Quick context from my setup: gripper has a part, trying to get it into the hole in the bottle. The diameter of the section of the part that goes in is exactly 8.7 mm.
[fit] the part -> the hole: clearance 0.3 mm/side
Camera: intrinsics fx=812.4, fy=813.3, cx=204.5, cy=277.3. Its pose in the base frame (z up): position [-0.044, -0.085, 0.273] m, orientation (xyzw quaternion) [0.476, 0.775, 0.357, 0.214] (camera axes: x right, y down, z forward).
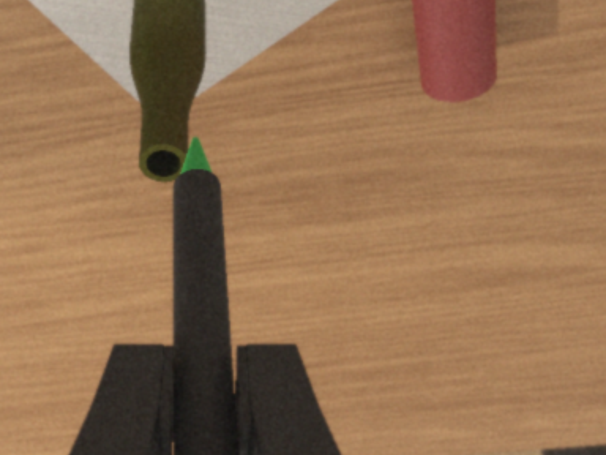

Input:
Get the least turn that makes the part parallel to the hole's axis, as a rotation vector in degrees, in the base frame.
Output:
[-1, 4, 0]

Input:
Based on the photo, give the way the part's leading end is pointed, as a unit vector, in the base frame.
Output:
[0.06, 0.01, -1.00]

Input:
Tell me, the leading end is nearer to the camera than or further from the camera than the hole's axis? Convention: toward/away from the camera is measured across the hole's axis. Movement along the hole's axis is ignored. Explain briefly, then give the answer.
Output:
Leading end at (195, 139), hole at (163, 163)
Gap along the axis ≈ 10.6 mm
Pushed straight in, it lands at (195, 111)
Its miss has a component of 52.5 px nearer to the camera
Scale that way ≈ 3.08 px/mm
Offset = 52.5 / 3.08 = 17.0 mm
Final answer: Nearer

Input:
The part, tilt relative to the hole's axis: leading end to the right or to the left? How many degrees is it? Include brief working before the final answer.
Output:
Leading end at (195, 139)
50 mm back along its center line: (200, 293)
If it were straight, that would be at (195, 303)
The difference has a component of 4.5 px to the right
At about 5.08 px/mm, that's 4.5 / 5.08 = 0.9 mm
Its tail end leans asin(0.9 / 50) = 1° that way, so its leading end points to the left
Final answer: 1° left

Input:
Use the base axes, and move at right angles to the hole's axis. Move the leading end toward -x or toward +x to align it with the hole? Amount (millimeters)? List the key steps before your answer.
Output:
Move to the right ≈ -7.9 mm, along [-0.42, 0.91, 0.00]
Move further from the camera ≈ 17.1 mm, along [0.91, 0.42, 0.00]
x: -7.9 × -0.42 + 17.1 × 0.91 = 18.9 mm
Final answer: 18.9 mm +x

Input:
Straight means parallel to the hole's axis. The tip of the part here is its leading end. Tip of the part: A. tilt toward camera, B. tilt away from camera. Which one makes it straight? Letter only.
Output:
A

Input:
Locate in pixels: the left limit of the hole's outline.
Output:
(146, 163)

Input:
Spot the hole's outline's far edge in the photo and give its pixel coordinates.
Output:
(163, 176)

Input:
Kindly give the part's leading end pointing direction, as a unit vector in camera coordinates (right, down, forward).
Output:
[-0.03, -0.72, 0.70]

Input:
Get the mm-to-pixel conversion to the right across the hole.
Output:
3.8

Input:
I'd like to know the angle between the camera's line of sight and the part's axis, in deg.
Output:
36

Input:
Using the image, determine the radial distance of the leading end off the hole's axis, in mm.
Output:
18.8

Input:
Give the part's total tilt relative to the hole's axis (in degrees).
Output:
4
